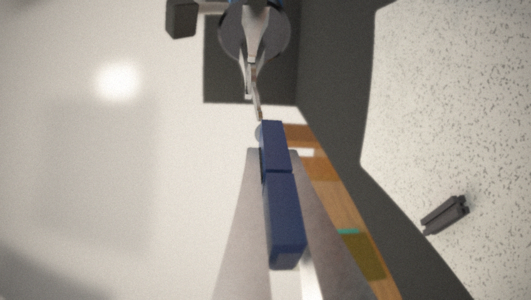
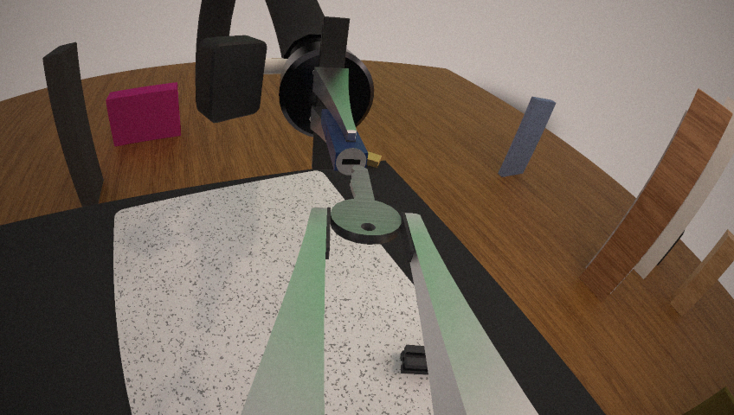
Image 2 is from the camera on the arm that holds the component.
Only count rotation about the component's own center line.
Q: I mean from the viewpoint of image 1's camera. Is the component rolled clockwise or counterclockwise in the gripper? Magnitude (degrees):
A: 0°

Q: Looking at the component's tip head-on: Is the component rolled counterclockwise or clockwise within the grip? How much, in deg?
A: 0°

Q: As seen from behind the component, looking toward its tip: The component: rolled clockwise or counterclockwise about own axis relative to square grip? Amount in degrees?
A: 0°

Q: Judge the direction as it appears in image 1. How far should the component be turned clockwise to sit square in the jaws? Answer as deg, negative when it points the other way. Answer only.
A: 0
